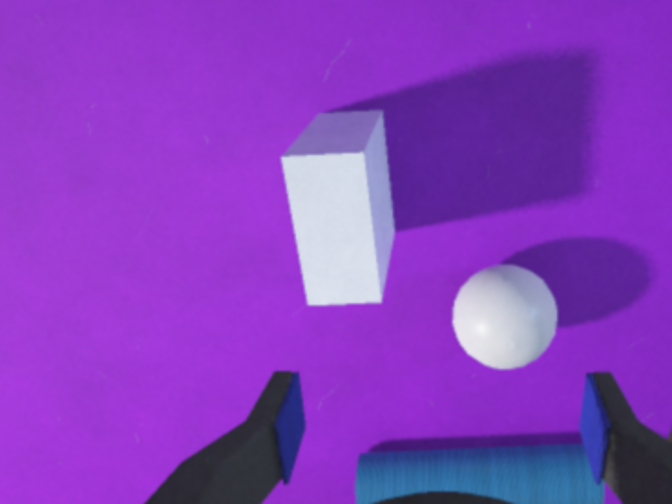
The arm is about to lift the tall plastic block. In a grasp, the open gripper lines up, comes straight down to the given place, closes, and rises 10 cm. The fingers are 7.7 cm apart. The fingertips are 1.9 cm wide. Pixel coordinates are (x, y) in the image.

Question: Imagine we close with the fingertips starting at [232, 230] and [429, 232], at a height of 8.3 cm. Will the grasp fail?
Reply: Yes.
